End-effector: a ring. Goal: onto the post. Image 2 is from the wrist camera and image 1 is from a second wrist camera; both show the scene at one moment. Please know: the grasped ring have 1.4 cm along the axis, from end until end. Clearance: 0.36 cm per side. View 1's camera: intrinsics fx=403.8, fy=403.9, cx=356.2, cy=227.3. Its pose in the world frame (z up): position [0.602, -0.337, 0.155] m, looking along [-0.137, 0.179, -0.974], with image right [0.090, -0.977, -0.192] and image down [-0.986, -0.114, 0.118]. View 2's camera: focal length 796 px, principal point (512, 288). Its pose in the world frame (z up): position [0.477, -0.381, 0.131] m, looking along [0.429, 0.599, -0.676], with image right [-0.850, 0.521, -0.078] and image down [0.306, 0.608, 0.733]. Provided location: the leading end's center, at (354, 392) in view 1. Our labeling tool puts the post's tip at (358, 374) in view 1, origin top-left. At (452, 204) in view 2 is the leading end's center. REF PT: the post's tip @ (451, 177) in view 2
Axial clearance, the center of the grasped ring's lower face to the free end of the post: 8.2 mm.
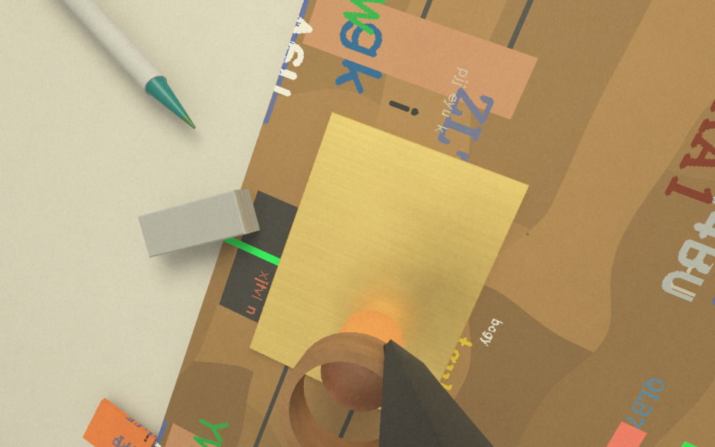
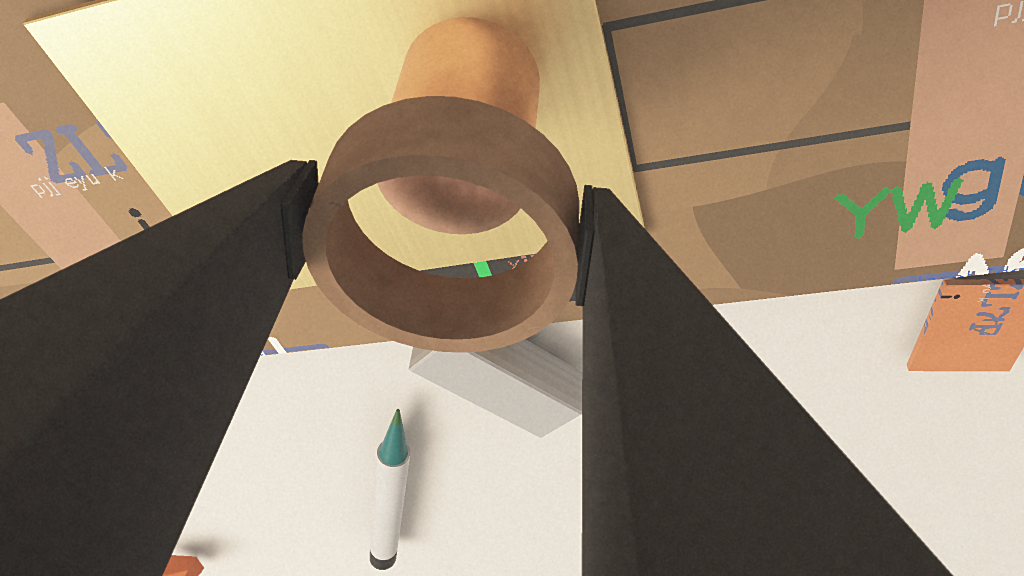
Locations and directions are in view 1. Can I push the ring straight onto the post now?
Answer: Yes. It's lined up and straight, so slide it straight on.
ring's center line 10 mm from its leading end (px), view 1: (347, 410)
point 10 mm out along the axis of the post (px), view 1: (351, 390)
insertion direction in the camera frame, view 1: [0.19, -0.12, 0.97]
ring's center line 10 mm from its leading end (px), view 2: (443, 248)
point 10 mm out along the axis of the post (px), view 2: (443, 218)
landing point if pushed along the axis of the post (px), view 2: (458, 170)
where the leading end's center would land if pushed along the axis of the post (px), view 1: (359, 379)
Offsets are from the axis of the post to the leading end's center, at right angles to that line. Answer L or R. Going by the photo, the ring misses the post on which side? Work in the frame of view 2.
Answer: R
